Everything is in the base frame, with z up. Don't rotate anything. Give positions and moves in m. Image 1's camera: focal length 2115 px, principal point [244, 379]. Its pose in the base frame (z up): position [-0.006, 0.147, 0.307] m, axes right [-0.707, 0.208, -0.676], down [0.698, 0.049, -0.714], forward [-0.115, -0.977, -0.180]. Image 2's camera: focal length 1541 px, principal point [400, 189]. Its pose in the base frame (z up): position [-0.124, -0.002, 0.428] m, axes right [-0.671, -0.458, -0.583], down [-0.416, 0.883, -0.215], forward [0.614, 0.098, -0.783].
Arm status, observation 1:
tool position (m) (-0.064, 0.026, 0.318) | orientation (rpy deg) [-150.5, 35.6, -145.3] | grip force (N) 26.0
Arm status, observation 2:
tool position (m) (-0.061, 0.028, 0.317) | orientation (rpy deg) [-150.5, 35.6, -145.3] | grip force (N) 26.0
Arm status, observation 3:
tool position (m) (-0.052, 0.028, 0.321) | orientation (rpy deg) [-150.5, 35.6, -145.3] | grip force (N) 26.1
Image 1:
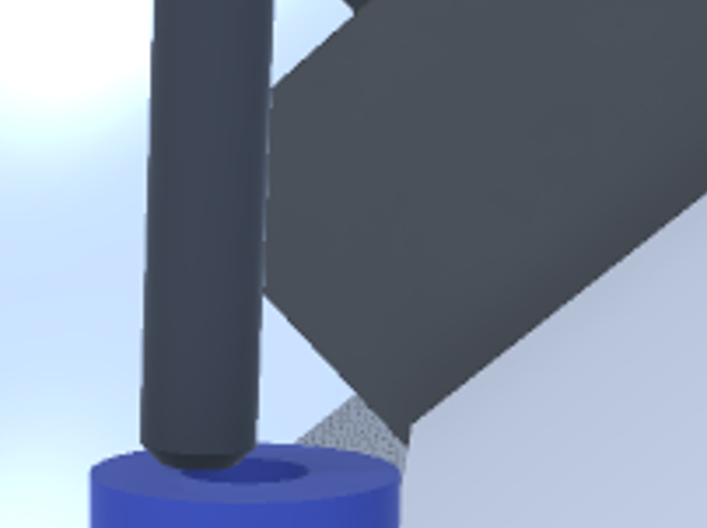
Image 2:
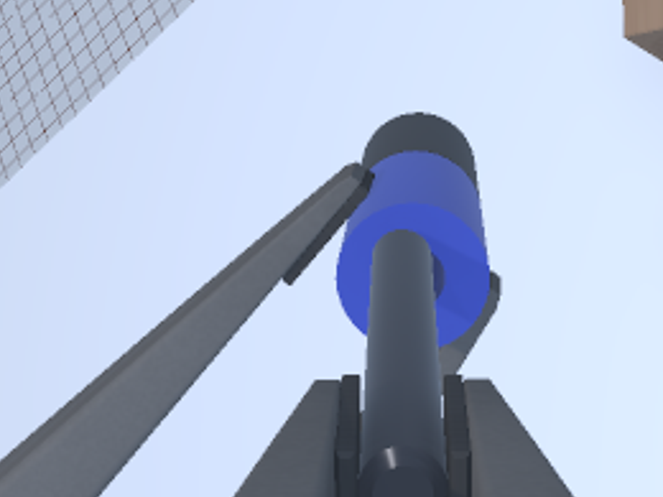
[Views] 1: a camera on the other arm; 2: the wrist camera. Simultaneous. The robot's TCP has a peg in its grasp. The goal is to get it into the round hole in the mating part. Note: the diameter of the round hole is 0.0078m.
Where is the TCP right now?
(-0.052, 0.028, 0.321)

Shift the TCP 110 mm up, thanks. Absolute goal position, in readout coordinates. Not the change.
(-0.052, 0.028, 0.431)

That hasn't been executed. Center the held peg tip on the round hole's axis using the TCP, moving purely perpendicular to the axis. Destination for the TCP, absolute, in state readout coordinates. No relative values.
(-0.054, 0.030, 0.319)

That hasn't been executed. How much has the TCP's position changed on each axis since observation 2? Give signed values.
(0.009, 0.000, 0.004)
